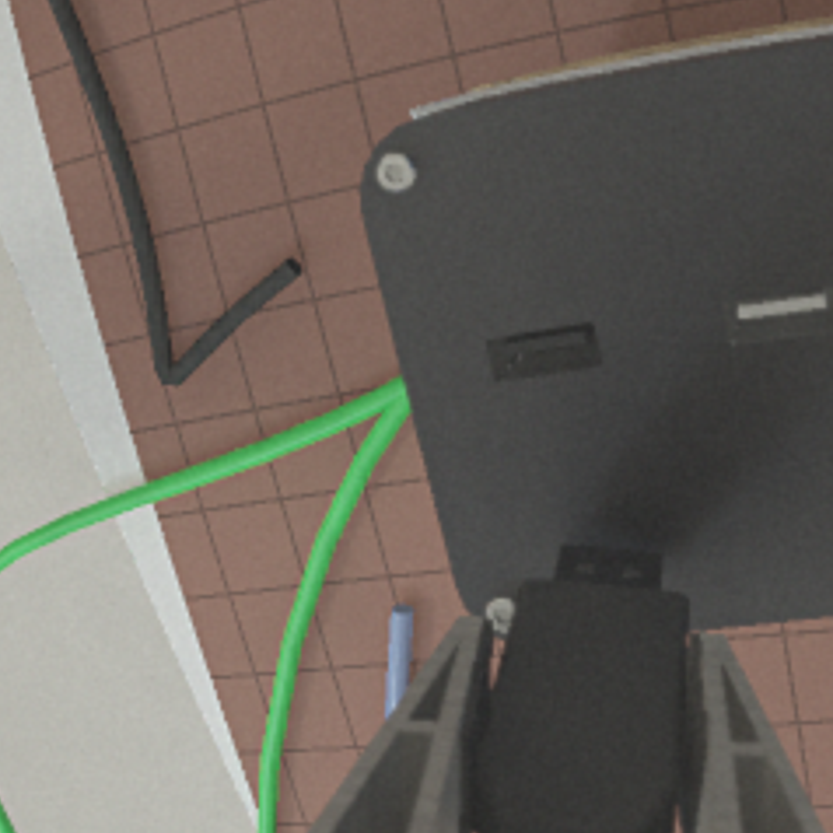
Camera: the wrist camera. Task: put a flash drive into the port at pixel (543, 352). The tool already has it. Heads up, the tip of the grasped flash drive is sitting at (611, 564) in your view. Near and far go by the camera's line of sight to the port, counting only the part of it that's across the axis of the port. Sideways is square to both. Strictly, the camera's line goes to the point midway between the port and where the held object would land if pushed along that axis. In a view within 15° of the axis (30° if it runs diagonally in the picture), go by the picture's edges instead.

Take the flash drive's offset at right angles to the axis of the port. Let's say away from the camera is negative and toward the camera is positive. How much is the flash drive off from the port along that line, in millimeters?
-17.5 mm
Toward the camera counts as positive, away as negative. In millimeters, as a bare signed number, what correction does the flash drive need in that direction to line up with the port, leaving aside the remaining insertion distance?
17.5
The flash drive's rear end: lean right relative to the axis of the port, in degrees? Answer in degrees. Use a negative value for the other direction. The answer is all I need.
7
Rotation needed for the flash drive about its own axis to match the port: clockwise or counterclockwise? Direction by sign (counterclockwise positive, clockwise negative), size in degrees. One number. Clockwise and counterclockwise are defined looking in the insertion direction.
16
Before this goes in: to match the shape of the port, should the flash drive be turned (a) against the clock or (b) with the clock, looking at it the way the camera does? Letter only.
a
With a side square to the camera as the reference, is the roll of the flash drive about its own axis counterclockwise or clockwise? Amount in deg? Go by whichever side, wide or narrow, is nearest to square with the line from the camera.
counterclockwise, 4 degrees
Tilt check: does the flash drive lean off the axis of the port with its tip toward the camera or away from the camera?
toward
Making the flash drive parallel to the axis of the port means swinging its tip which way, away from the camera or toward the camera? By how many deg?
away, 2 degrees
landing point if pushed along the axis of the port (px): (614, 557)
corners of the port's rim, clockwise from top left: (484, 340), (593, 321), (602, 366), (495, 383)
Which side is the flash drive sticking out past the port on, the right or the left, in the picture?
right
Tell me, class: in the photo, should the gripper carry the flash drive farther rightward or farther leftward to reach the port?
It should carry it farther leftward.
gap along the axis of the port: 2.3 mm
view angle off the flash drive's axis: 29 degrees
